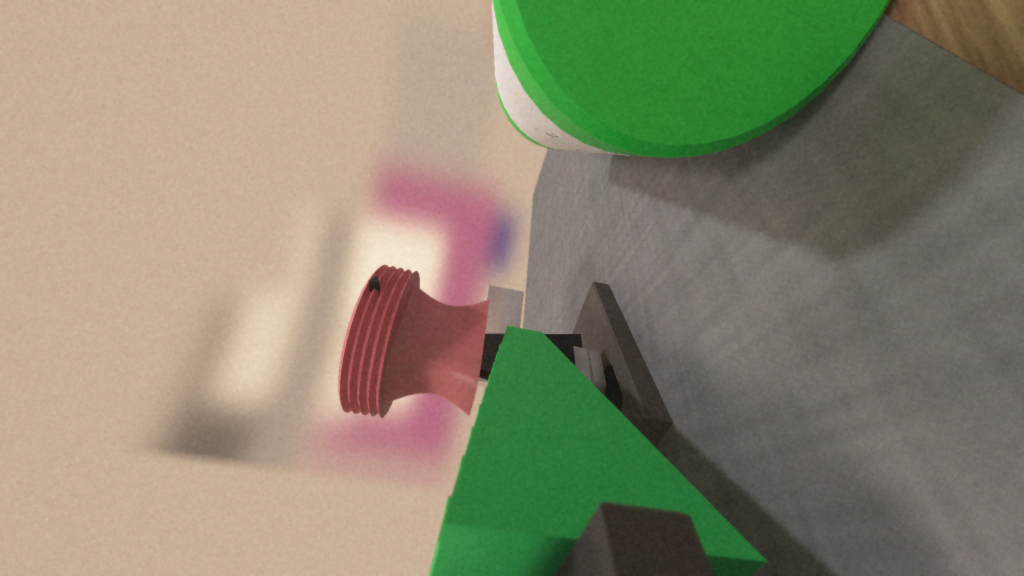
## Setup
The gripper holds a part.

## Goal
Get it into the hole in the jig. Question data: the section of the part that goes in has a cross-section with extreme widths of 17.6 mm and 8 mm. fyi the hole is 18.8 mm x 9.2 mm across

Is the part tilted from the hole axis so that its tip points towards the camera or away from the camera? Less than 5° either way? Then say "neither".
neither
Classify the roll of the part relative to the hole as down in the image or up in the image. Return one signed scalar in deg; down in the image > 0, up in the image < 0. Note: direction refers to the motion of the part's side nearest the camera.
12
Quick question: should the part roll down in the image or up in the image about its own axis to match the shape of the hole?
up
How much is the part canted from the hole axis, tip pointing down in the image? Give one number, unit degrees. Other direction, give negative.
0
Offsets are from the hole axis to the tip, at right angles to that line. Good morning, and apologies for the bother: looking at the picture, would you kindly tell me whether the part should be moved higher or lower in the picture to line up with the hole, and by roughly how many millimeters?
Lower, by 4.1 mm
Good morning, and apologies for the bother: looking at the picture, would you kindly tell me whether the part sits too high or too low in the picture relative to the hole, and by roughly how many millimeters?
Too high, by 4.1 mm
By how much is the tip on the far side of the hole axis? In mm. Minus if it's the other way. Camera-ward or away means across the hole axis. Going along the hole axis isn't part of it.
3.9
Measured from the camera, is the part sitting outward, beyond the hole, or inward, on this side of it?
Outward
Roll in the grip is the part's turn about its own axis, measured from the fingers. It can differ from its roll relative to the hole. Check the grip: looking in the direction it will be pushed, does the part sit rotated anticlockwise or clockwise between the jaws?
It sits rotated clockwise between the jaws.
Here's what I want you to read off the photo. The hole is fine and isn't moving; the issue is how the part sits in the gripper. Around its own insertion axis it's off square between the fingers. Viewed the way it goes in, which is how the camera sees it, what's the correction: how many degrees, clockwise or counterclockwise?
12 degrees counterclockwise
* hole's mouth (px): (609, 390)
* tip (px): (598, 374)
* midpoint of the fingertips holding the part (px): (516, 354)
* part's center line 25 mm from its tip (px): (519, 361)
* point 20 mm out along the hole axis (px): (544, 379)
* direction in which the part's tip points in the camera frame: [0.98, 0.19, 0.11]
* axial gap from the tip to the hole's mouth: 2.4 mm
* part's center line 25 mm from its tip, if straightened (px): (519, 360)
